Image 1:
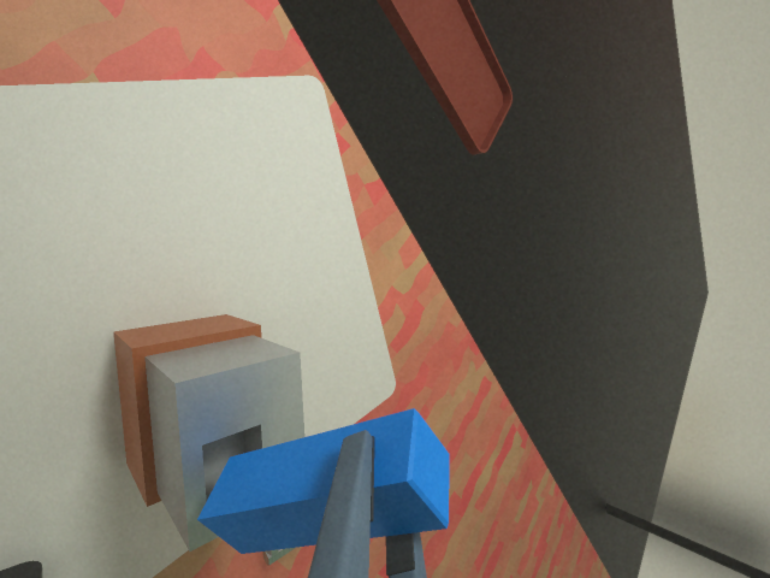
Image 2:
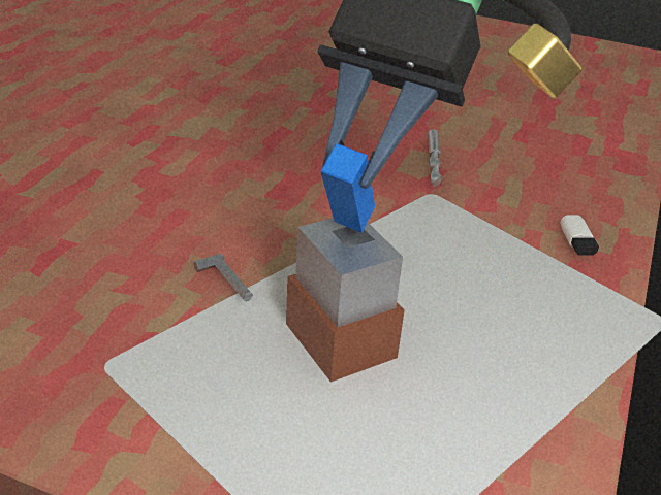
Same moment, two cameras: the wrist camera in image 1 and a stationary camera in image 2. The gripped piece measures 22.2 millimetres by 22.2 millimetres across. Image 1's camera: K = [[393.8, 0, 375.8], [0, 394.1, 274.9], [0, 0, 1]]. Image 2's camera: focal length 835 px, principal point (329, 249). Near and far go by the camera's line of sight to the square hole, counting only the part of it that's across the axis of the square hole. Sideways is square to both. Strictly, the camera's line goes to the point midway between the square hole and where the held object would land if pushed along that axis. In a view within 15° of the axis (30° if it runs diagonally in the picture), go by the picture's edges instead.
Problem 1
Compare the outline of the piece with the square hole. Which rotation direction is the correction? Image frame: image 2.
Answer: Clockwise
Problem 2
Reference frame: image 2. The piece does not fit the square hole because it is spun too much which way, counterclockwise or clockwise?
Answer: counterclockwise
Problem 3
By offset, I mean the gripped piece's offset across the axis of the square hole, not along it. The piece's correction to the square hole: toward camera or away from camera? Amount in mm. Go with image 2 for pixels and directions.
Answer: Toward camera, 10.3 mm.
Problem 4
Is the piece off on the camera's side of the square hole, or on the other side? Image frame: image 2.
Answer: the other side
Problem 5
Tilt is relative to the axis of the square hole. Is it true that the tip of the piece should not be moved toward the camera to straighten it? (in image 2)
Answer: No
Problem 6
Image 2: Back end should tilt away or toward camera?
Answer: away
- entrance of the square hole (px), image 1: (235, 462)
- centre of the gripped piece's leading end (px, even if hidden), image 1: (233, 504)
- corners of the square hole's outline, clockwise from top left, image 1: (202, 445), (260, 424), (264, 478), (206, 504)
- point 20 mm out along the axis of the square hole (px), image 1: (257, 485)
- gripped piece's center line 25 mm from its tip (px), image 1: (285, 494)
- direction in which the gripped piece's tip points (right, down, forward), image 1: [-0.84, 0.37, 0.40]
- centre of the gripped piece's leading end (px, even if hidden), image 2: (354, 214)
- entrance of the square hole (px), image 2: (353, 235)
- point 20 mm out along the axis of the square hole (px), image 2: (355, 212)
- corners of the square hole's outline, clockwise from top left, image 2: (331, 231), (358, 223), (375, 240), (347, 247)
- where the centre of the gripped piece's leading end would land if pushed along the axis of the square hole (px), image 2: (353, 227)
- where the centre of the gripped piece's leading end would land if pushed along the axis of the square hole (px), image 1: (222, 490)
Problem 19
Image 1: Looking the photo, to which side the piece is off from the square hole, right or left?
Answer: Left
